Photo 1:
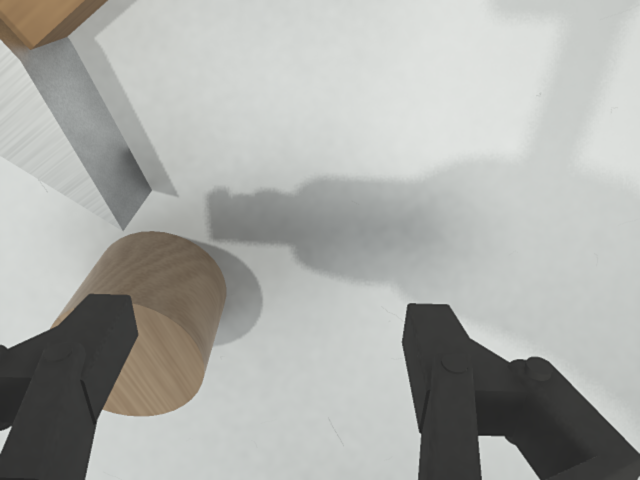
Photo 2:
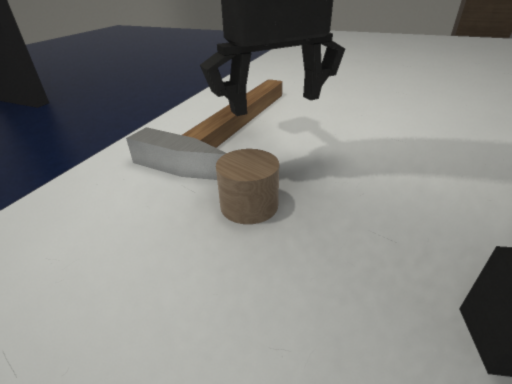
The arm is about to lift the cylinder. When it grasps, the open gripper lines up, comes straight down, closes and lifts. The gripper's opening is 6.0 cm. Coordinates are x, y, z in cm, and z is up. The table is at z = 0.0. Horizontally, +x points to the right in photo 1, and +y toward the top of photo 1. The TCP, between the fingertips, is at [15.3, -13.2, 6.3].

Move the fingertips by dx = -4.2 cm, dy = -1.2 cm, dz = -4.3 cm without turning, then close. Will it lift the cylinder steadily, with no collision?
No.

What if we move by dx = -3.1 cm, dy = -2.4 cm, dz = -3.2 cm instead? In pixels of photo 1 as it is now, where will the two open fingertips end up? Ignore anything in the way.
[82, 311] and [280, 317]

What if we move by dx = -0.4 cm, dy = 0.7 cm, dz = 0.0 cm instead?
[109, 292] and [387, 300]

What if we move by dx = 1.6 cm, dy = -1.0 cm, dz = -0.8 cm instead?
[217, 327] and [460, 334]

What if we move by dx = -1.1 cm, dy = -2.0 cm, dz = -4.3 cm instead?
[157, 277] and [346, 283]

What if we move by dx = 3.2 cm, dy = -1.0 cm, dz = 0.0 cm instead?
[278, 352] and [535, 359]

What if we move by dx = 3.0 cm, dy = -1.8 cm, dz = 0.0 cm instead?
[271, 375] and [520, 382]

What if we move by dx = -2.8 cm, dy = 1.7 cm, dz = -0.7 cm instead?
[1, 234] and [276, 242]
